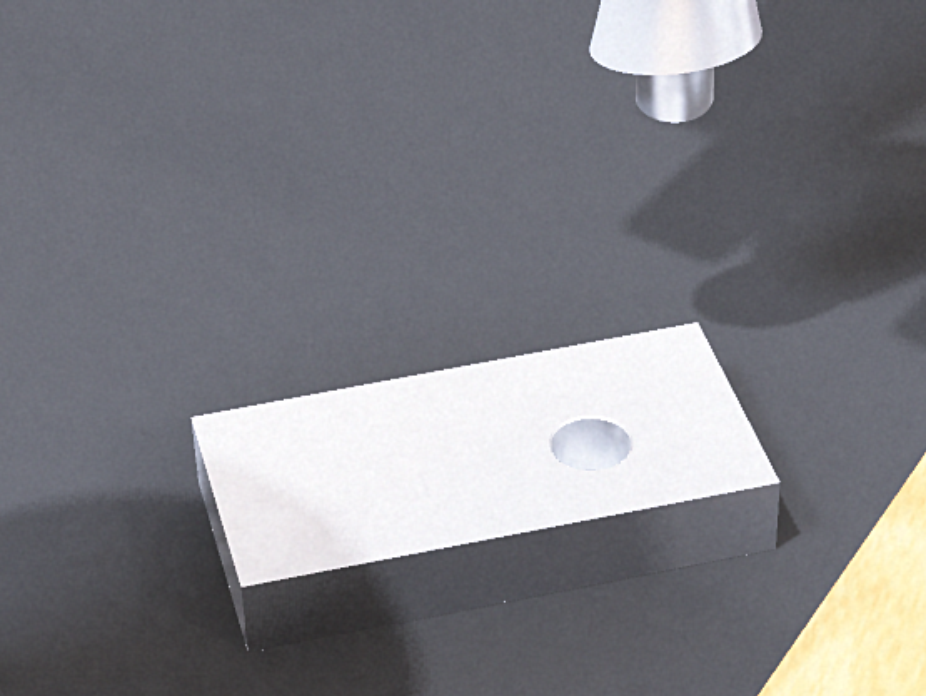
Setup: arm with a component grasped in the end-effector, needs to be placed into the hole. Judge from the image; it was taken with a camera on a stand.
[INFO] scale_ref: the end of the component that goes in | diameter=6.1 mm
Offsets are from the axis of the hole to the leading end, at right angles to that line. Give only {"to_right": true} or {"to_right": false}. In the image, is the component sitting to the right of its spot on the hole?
{"to_right": true}

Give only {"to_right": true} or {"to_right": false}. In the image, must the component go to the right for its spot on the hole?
{"to_right": false}

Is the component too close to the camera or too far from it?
Too far

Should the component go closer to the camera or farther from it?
Closer
